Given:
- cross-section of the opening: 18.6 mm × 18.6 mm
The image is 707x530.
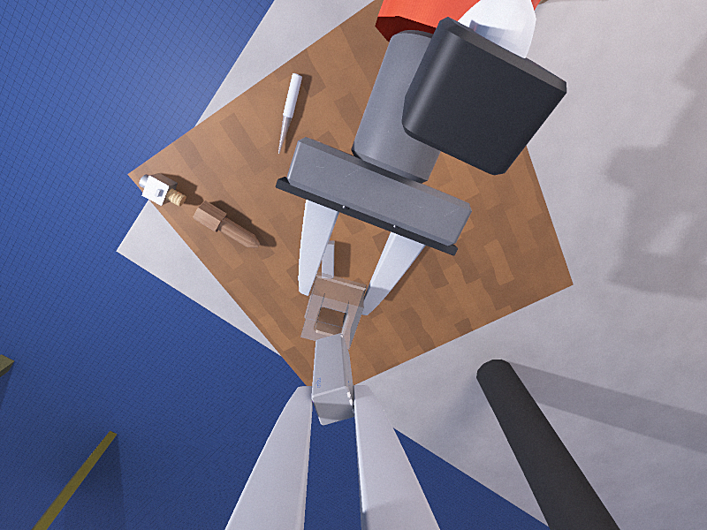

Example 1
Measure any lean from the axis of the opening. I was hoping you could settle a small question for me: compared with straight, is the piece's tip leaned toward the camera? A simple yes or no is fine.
No
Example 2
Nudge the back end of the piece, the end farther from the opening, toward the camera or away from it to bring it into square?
Away from it
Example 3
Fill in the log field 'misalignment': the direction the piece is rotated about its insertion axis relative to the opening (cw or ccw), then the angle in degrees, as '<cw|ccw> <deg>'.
ccw 31
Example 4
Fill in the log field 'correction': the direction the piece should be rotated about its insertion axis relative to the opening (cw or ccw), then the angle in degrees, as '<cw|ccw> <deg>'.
cw 31
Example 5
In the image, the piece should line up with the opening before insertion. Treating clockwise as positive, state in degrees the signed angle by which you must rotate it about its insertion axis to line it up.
+31°
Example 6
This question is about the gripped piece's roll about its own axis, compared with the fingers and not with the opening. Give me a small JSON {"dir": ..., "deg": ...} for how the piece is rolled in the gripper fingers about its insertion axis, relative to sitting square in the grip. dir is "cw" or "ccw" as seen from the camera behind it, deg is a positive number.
{"dir": "ccw", "deg": 16}
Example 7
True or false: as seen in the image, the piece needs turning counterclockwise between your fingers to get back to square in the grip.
False
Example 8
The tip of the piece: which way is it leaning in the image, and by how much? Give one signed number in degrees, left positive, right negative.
4°
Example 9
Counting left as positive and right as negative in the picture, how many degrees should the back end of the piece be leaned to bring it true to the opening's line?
4°
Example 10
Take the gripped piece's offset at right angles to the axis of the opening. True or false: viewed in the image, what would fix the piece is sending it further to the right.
False
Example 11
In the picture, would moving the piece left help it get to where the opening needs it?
Yes
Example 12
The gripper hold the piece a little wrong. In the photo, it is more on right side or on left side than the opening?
Right side
